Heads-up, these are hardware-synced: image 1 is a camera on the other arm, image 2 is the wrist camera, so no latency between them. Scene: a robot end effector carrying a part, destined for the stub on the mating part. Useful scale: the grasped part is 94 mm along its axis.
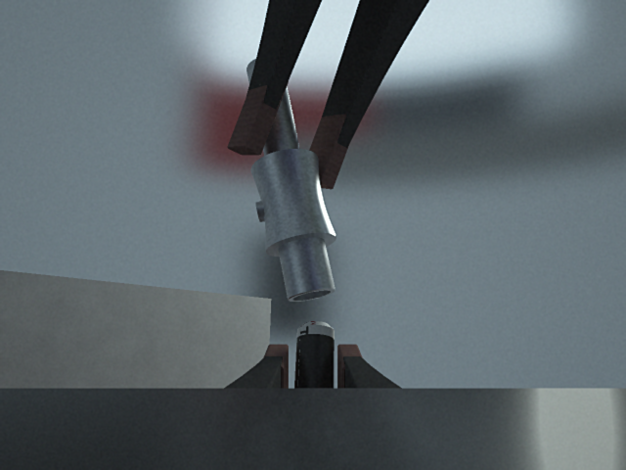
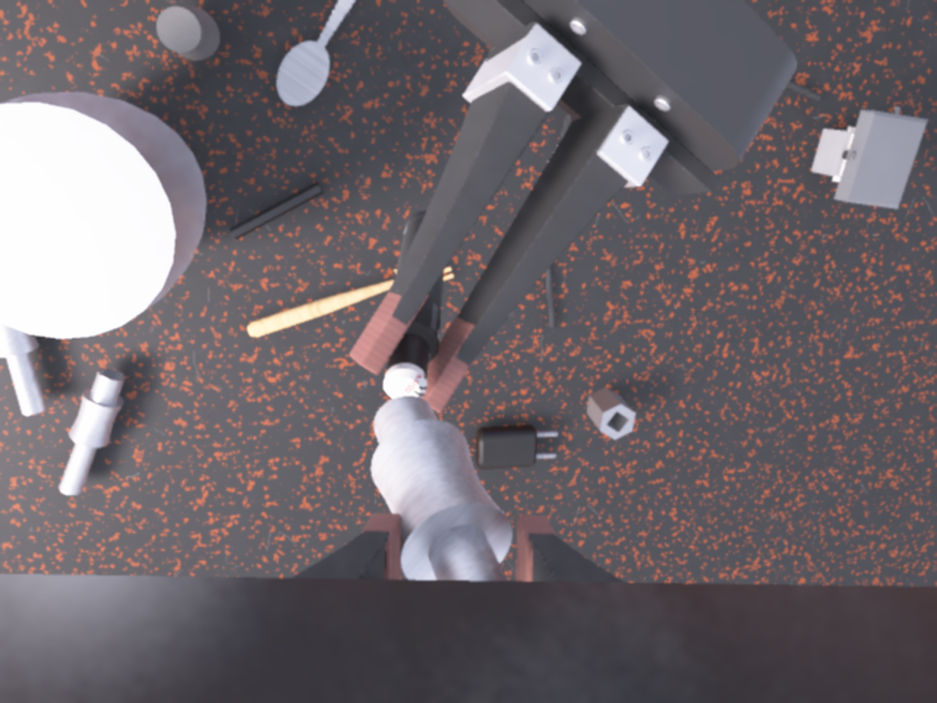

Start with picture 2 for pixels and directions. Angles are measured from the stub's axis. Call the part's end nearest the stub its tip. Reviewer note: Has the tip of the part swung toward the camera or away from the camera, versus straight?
The tip has swung 4° away from the camera.
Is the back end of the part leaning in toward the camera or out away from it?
toward
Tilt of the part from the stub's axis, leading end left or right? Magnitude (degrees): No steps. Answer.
Left, 18 degrees
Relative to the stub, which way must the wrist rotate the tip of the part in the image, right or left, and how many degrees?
Right, 18 degrees
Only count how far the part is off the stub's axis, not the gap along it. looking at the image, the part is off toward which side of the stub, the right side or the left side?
the right side
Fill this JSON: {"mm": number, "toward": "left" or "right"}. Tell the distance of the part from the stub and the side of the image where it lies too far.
{"mm": 0.8, "toward": "right"}
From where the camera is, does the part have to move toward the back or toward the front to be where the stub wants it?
front
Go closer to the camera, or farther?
Closer.
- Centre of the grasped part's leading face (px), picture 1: x=311, y=295
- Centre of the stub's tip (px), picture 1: x=316, y=325
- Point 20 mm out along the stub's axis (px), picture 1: x=317, y=270
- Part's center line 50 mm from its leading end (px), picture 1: x=284, y=166
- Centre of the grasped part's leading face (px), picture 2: x=403, y=420
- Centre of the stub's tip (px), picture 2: x=404, y=390
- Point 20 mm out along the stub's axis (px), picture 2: x=399, y=433
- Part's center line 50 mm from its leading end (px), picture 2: x=457, y=547
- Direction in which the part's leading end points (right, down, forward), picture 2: [-0.31, -0.49, 0.82]
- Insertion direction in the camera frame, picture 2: [0.00, -0.52, 0.85]
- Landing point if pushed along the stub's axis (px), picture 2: x=406, y=397
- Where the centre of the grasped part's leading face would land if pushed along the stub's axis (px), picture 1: x=310, y=326
